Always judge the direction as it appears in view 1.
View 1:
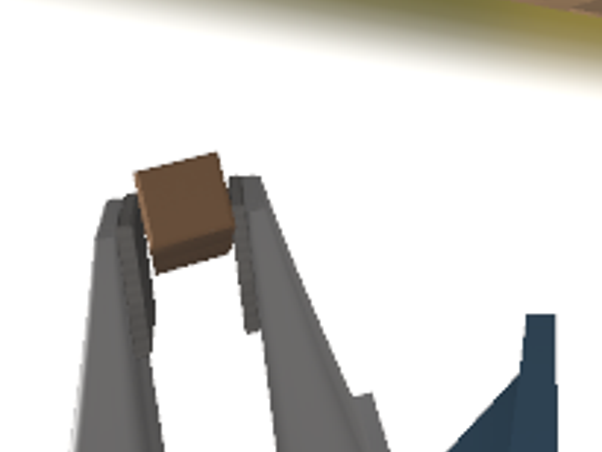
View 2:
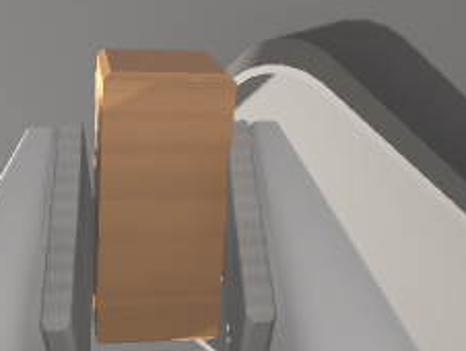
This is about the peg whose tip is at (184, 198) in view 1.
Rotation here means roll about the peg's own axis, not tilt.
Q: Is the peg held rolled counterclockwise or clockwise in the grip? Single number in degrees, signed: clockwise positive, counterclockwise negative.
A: -6
